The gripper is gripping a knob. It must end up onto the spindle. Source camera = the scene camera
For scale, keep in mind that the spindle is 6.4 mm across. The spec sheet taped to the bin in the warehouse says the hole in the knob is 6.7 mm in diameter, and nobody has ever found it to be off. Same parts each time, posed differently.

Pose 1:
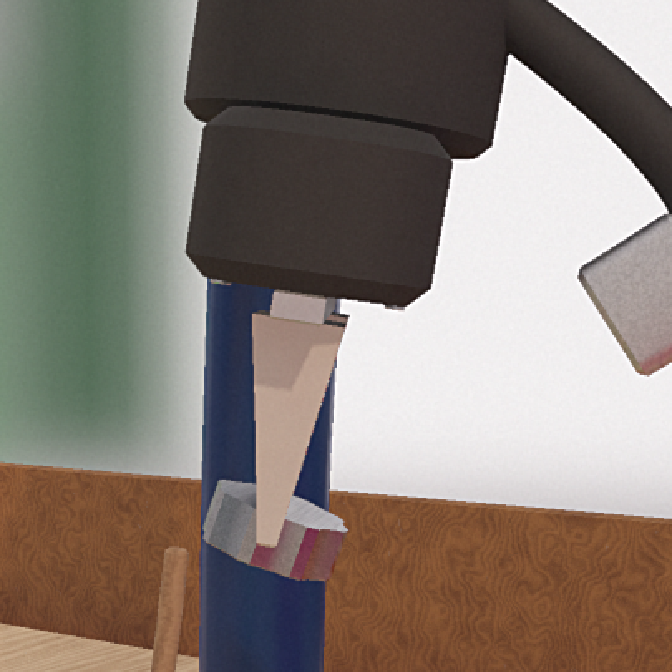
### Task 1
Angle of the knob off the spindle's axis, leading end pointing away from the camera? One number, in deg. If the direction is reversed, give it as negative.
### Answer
2

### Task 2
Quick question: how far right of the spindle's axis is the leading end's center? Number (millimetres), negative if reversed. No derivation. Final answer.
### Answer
22.2

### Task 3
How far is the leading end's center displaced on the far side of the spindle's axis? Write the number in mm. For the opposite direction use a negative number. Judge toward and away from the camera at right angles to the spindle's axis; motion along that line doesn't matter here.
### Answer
-12.5

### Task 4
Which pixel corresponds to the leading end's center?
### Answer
(265, 554)

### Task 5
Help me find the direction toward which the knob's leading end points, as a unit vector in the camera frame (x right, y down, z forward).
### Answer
[-0.31, 0.92, 0.22]

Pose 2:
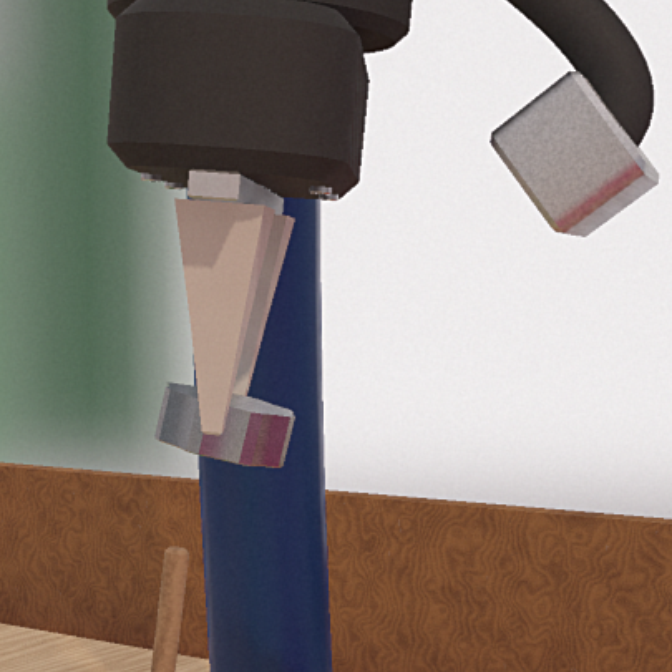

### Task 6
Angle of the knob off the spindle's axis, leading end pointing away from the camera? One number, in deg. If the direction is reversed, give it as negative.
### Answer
1

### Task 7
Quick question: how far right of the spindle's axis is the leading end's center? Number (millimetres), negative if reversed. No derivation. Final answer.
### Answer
7.4

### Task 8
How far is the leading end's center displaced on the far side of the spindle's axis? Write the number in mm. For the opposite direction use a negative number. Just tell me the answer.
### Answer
-0.4

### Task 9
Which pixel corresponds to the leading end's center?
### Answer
(218, 449)

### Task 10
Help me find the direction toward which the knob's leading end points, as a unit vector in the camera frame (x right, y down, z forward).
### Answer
[-0.22, 0.96, 0.20]

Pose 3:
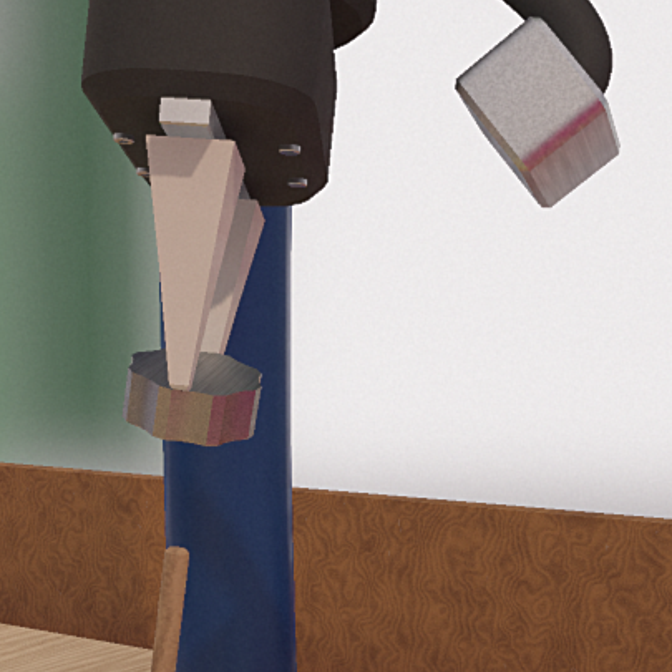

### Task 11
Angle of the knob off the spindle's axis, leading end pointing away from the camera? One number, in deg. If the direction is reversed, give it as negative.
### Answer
14

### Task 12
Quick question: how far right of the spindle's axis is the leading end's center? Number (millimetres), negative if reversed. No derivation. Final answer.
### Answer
-1.1

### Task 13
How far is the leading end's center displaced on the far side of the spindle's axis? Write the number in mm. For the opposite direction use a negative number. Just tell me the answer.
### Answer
-1.1

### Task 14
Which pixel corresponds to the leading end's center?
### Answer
(188, 419)

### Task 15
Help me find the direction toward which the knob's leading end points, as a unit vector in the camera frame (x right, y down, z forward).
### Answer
[-0.13, 0.90, 0.42]

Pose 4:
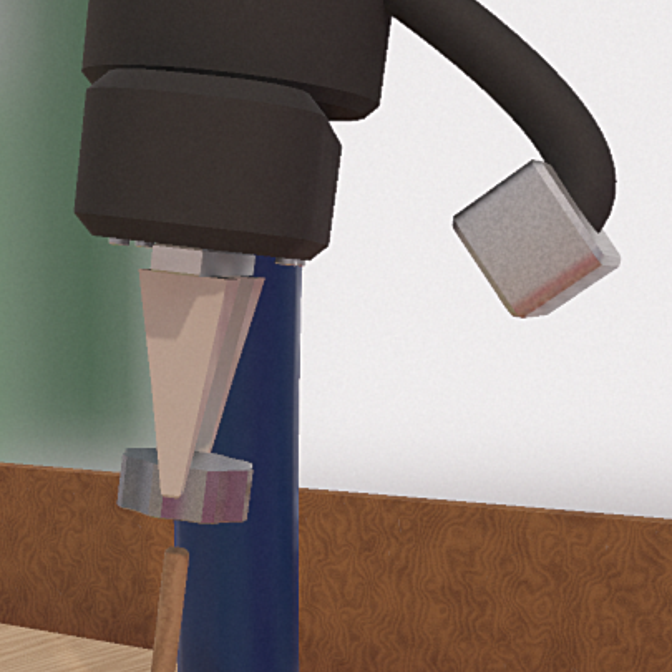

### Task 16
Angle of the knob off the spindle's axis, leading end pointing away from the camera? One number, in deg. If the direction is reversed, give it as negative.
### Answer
0

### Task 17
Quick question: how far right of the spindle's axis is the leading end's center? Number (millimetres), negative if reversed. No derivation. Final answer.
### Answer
0.0

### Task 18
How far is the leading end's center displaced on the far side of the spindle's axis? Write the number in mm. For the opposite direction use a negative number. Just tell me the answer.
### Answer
0.0

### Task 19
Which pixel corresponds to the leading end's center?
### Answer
(182, 509)

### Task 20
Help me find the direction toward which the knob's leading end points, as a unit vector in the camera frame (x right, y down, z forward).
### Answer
[-0.12, 0.98, 0.18]

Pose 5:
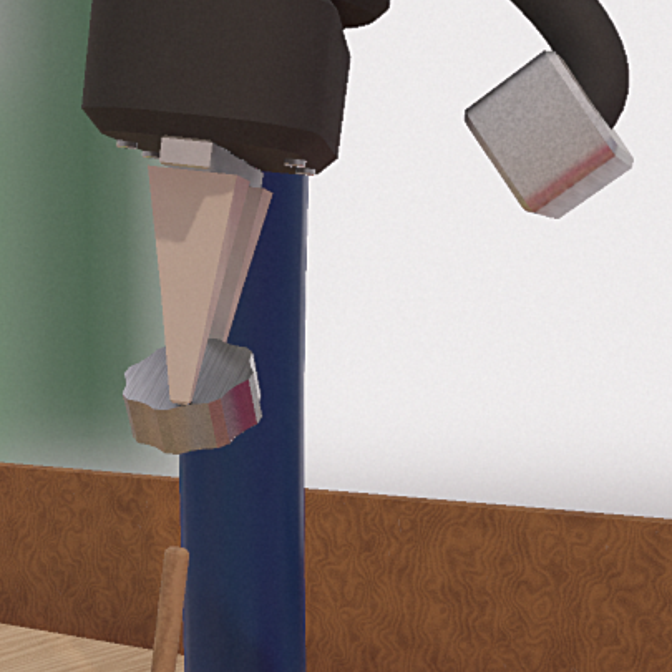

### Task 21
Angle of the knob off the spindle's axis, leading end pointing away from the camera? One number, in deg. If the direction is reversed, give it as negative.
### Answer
25

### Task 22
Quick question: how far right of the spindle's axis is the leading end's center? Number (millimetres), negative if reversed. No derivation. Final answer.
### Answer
1.1

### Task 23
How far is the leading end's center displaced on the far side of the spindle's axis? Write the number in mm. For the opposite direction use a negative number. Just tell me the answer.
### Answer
3.0

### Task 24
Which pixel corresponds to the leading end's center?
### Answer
(197, 417)

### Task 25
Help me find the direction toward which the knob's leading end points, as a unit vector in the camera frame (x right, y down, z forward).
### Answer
[0.19, 0.81, 0.56]

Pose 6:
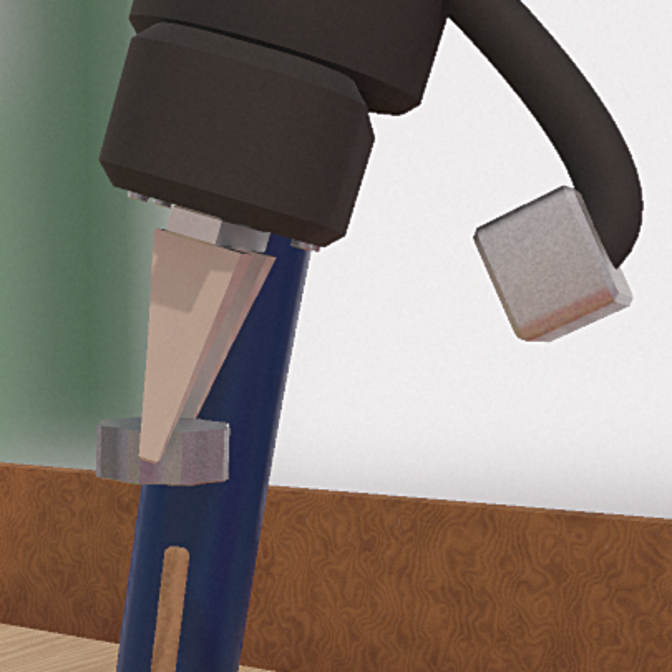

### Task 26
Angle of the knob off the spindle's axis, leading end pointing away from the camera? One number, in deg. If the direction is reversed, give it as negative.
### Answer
-1

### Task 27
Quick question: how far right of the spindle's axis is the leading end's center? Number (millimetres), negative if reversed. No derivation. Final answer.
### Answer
-5.9

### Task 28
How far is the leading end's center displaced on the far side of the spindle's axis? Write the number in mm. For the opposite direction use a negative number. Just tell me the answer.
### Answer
-1.8

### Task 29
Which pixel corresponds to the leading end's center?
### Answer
(162, 475)

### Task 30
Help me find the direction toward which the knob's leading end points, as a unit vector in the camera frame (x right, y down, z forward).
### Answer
[-0.02, 0.98, 0.17]

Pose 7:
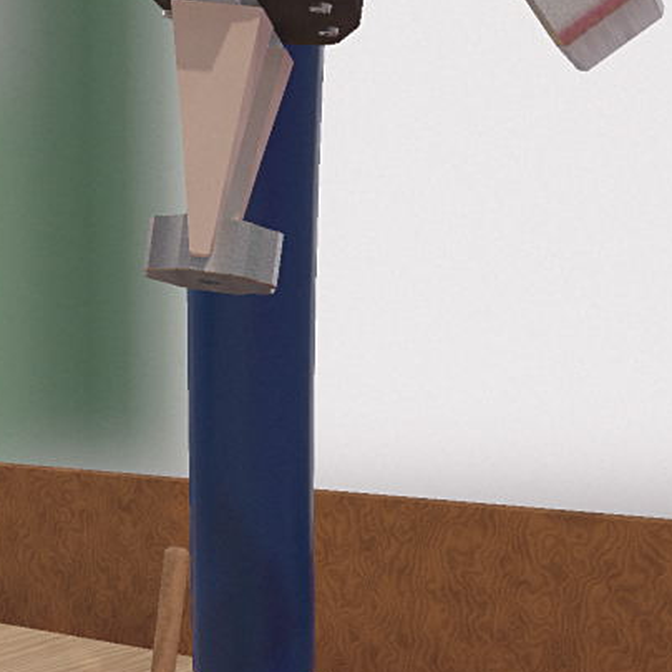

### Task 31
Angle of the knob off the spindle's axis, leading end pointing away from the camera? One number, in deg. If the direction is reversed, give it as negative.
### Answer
-9

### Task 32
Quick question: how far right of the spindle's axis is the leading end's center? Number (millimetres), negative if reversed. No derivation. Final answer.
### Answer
0.0

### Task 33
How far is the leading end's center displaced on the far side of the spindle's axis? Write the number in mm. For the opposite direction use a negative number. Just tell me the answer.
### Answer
0.0

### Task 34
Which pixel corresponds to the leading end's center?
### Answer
(209, 282)

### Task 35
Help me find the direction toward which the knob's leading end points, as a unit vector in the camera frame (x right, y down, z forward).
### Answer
[-0.13, 0.99, 0.02]

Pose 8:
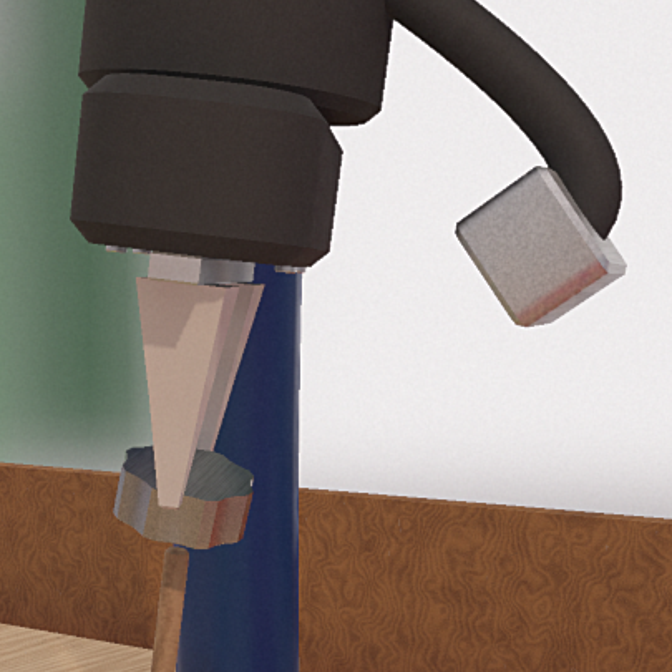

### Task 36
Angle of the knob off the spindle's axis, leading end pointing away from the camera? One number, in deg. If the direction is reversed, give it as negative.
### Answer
14

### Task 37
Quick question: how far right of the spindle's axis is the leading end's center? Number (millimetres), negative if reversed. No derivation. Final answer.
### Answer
-0.5

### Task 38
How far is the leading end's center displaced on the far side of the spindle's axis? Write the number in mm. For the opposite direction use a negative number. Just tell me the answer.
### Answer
-4.4

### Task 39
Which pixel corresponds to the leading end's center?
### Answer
(179, 518)

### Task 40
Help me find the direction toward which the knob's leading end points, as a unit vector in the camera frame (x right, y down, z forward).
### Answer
[-0.18, 0.89, 0.41]
